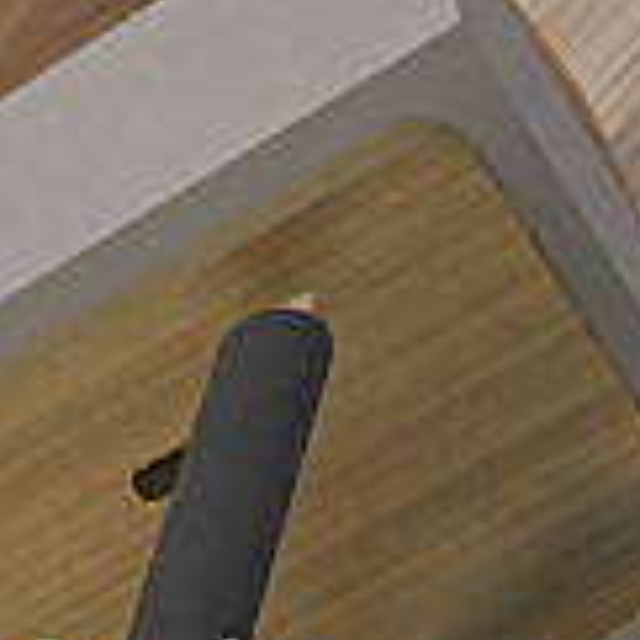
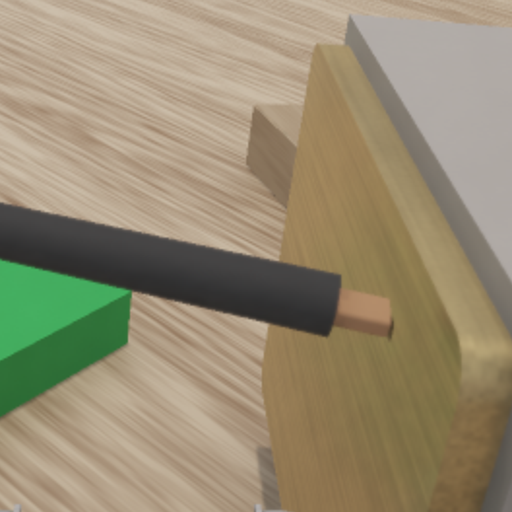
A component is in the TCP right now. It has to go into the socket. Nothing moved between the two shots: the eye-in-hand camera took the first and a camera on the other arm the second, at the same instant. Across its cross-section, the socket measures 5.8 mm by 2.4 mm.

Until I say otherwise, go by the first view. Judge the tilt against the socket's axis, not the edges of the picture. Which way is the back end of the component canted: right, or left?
It's canted left.

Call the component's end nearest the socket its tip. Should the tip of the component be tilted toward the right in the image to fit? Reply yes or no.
no

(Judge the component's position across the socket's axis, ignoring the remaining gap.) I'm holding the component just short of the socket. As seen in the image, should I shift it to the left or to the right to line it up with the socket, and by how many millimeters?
To the left, 7 mm

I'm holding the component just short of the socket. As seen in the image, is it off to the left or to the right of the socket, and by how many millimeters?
To the right, 7 mm

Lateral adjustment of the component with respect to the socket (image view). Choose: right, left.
Left

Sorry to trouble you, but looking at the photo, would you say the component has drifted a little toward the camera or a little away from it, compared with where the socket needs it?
toward

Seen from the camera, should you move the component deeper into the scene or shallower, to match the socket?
Deeper

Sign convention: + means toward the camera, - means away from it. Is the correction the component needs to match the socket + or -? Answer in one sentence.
The correction is -.
